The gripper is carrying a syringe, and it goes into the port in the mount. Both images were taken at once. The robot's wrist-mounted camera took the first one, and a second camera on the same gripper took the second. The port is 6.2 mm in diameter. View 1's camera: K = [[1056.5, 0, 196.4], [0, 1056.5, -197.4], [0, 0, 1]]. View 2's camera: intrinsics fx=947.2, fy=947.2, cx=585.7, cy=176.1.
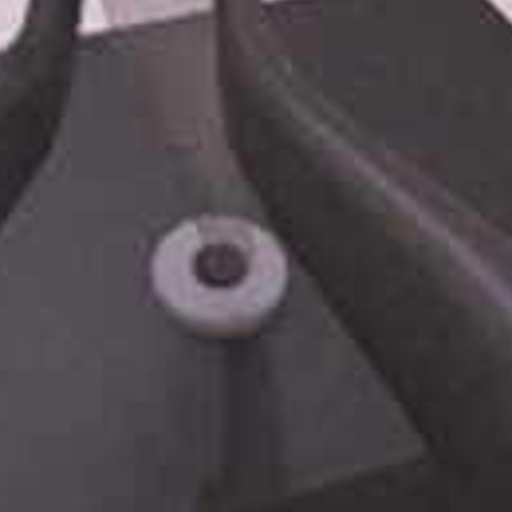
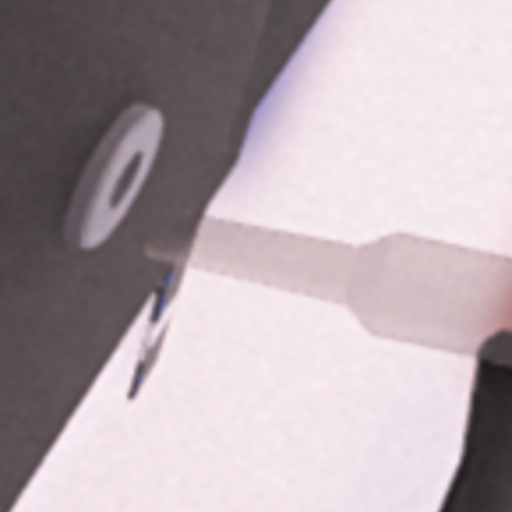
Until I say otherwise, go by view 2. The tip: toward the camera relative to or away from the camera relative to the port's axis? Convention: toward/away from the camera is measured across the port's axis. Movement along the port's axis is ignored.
Toward

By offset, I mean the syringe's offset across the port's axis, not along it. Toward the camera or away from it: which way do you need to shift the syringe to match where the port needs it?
Away

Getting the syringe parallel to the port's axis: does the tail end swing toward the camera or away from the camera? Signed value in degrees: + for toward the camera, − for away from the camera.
-7.5

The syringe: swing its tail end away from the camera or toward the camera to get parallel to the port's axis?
Away

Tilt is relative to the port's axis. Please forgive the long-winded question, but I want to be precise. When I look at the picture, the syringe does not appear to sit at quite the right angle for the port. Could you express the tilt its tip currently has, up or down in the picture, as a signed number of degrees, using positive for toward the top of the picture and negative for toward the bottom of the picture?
-10.3°

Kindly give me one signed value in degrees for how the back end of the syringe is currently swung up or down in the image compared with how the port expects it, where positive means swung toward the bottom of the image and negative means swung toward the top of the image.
-10.3°
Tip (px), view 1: (233, 263)
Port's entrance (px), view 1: (219, 265)
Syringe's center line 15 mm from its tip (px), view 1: (202, 151)
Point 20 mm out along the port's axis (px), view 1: (223, 118)
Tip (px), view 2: (156, 232)
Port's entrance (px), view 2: (126, 180)
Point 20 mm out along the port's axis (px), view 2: (323, 264)
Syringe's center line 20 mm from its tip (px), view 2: (369, 279)
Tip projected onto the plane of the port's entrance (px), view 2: (102, 209)
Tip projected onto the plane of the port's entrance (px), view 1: (232, 299)
